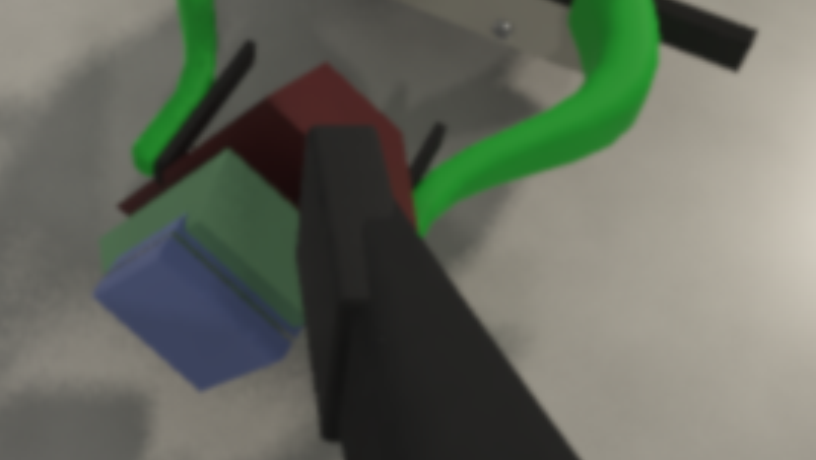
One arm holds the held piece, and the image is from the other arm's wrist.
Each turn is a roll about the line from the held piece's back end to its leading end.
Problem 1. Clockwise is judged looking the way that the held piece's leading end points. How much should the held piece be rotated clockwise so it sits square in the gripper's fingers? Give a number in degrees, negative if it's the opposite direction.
30
